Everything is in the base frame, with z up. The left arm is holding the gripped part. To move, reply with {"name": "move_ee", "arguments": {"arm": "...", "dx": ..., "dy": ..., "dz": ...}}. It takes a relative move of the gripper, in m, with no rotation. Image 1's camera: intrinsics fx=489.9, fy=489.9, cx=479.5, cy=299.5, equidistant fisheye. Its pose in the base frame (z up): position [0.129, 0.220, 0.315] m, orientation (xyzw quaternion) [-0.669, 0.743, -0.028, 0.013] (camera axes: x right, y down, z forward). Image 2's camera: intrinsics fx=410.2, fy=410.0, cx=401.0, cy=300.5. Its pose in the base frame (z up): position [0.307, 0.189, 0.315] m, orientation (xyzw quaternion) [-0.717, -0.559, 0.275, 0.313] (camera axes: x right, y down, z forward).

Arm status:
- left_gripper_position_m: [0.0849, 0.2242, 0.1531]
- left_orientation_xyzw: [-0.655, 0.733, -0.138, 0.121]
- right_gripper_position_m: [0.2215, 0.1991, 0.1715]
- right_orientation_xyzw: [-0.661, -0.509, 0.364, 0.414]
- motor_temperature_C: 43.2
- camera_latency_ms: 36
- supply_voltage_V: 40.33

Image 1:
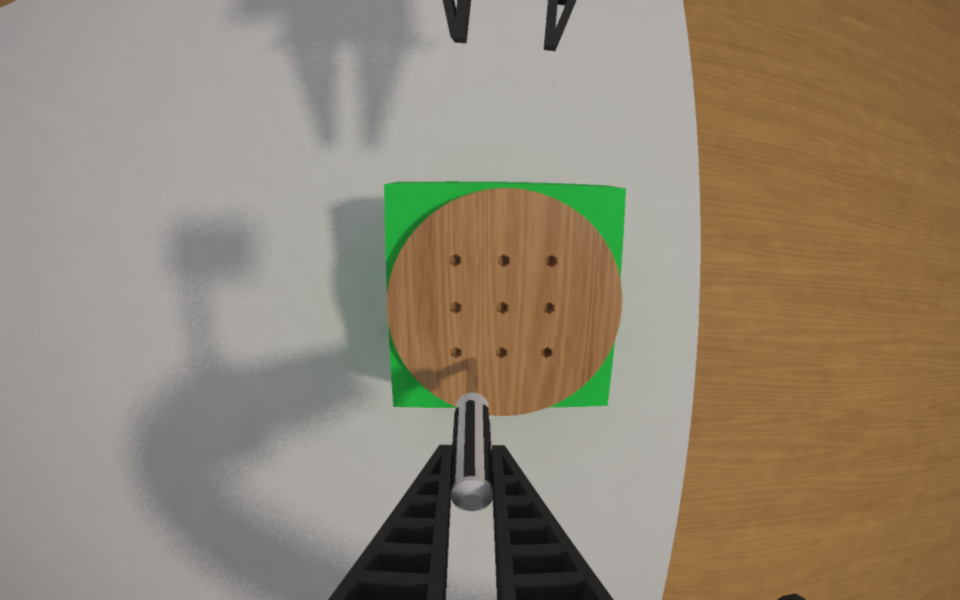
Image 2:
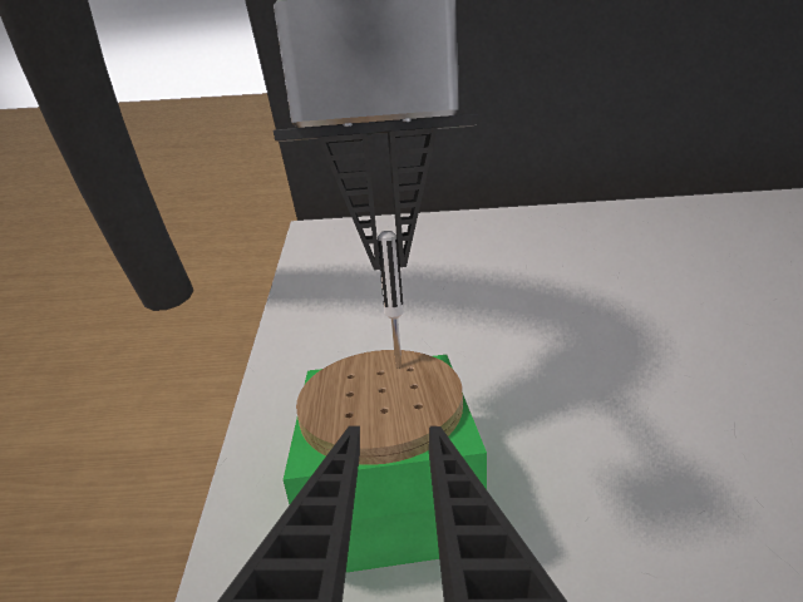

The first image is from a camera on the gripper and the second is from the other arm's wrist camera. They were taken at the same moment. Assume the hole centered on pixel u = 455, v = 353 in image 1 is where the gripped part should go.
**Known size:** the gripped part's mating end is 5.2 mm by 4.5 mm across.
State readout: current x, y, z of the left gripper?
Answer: [0.0849, 0.2242, 0.1531]

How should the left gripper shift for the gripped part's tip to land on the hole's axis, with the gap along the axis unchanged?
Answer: {"name": "move_ee", "arguments": {"arm": "left", "dx": 0.0048, "dy": 0.0075, "dz": 0.0013}}
